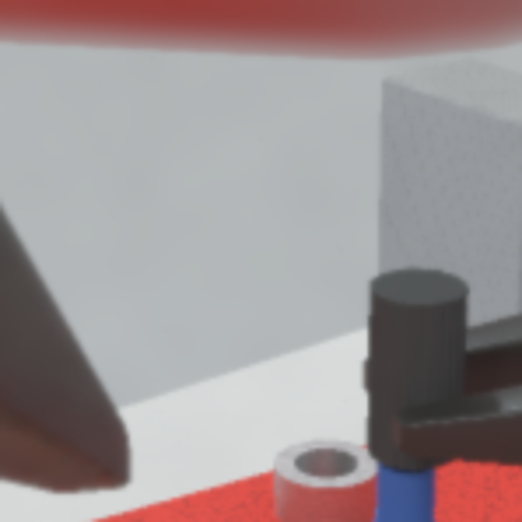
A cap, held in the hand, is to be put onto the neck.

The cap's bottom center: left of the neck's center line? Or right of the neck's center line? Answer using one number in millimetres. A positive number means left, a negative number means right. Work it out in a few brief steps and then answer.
Bottom at (413, 449), neck at (406, 459)
Gap along the axis ≈ 2.1 mm
Pushed straight on, it lands at (413, 459)
Its miss has a component of 6.6 px right
Scale that way ≈ 5.61 px/mm
Offset = 6.6 / 5.61 = 1.2 mm
Final answer: -1.2
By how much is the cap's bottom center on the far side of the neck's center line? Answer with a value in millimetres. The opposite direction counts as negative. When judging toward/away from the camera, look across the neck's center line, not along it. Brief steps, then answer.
Bottom at (413, 449), neck at (406, 459)
Gap along the axis ≈ 2.1 mm
Pushed straight on, it lands at (413, 459)
Its miss has a component of 0.1 px away from the camera
Scale that way ≈ 2.51 px/mm
Offset = 0.1 / 2.51 = 0.0 mm
Final answer: 0.0
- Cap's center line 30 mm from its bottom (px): (418, 289)
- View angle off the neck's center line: 64°
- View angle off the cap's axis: 64°
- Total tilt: 0°
